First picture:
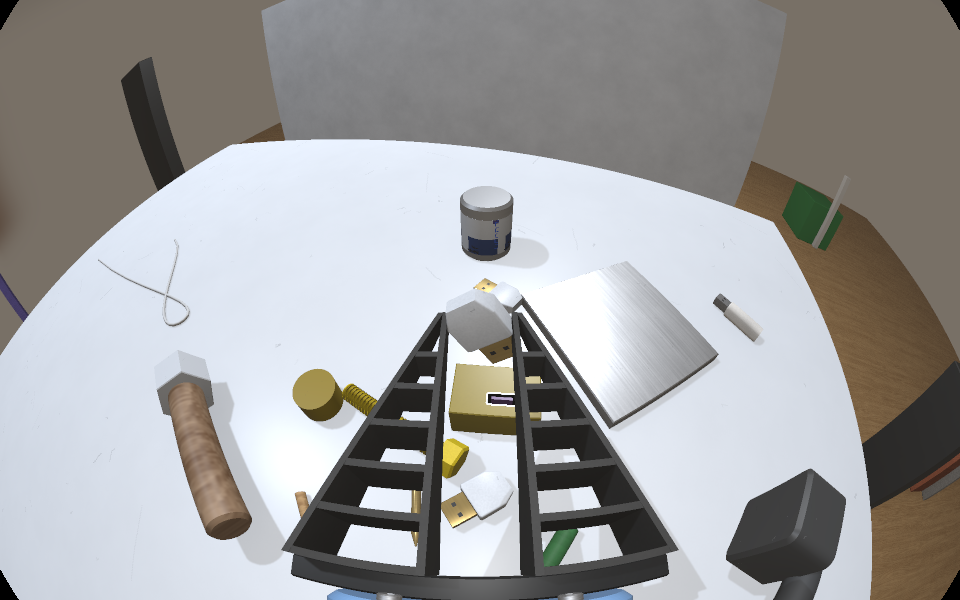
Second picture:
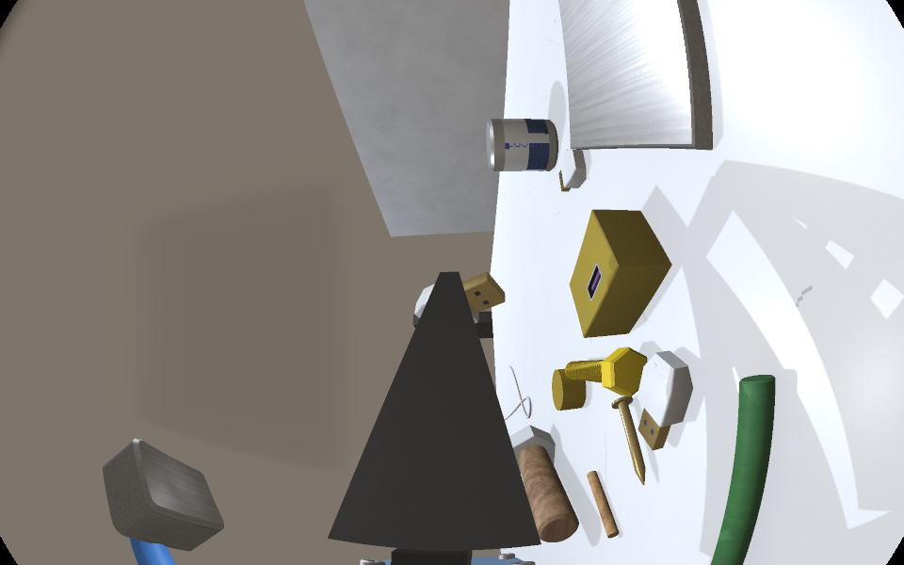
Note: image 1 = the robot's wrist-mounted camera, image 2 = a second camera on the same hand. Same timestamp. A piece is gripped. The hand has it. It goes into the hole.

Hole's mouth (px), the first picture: [502, 399]
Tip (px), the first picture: [507, 354]
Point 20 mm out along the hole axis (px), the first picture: [504, 375]
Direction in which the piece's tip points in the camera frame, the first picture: [0.53, 0.65, 0.55]
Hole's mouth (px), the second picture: [594, 282]
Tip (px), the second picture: [496, 286]
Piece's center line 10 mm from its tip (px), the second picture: [471, 297]
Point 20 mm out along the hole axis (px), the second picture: [538, 285]
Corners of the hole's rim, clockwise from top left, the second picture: [596, 264], [601, 276], [591, 299], [587, 288]
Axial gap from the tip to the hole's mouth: 34.1 mm
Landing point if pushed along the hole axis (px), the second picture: [594, 282]
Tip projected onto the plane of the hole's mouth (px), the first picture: [502, 399]
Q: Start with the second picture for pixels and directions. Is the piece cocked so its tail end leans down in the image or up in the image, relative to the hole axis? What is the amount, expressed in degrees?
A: 19 deg down
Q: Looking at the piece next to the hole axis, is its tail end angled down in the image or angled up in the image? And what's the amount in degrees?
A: 19 deg down
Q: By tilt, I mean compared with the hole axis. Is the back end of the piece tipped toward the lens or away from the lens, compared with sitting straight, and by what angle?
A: Away from the lens, 27°
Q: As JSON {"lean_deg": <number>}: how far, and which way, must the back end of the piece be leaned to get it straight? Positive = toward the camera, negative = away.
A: {"lean_deg": 27}
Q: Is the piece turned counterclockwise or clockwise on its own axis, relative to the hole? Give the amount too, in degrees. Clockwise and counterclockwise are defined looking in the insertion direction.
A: 5 deg counterclockwise
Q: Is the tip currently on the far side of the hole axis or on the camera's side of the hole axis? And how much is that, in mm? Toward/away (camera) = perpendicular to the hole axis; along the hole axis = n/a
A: 0.0 mm
